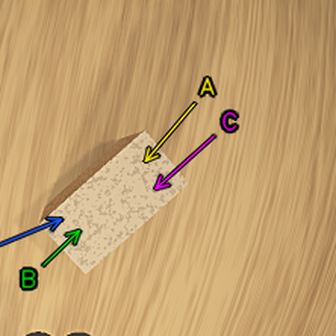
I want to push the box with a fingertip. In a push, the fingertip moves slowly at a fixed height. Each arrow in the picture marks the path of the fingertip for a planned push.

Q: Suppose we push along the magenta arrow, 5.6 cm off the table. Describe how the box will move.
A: It slides, and turns clockwise by about 10° (seen from above).
